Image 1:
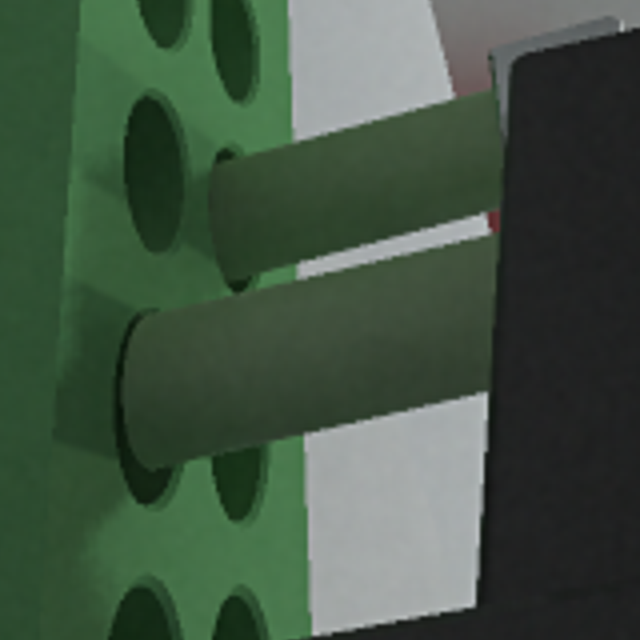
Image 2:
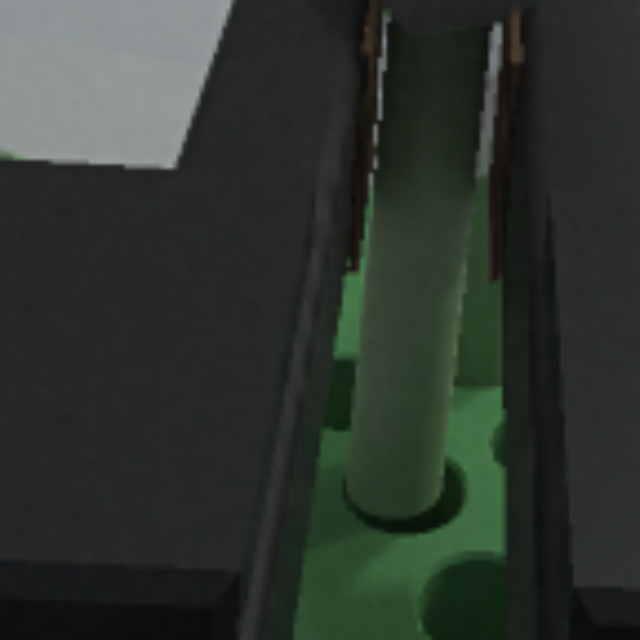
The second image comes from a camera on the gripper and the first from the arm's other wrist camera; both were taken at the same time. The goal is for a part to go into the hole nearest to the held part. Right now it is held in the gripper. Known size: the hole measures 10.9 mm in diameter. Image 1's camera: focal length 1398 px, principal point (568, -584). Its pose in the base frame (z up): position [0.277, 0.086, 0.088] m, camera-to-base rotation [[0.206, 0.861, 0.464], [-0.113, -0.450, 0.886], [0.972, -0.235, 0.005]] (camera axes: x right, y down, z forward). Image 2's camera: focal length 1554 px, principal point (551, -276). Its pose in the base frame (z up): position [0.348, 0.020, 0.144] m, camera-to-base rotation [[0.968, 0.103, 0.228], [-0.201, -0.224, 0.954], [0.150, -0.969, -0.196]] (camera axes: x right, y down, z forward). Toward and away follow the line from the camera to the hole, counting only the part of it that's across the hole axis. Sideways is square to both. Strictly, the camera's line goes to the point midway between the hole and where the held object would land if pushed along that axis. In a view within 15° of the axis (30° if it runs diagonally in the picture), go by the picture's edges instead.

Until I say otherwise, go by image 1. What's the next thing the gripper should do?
Move the part 1 mm toward the bottom of the picture and 1 mm away from the viewer. Then slide it straight in.
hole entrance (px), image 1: (153, 405)
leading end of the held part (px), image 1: (151, 389)
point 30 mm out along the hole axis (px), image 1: (568, 296)
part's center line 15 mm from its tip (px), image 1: (359, 341)
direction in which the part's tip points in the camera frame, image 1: [-0.96, 0.26, 0.05]
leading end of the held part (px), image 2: (394, 482)
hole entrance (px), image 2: (405, 487)
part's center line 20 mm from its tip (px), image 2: (413, 295)
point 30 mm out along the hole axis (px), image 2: (428, 198)
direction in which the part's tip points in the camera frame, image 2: [-0.11, 0.96, 0.25]
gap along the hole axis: 0 mm
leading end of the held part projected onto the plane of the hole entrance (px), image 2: (393, 485)
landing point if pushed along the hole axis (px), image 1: (148, 390)
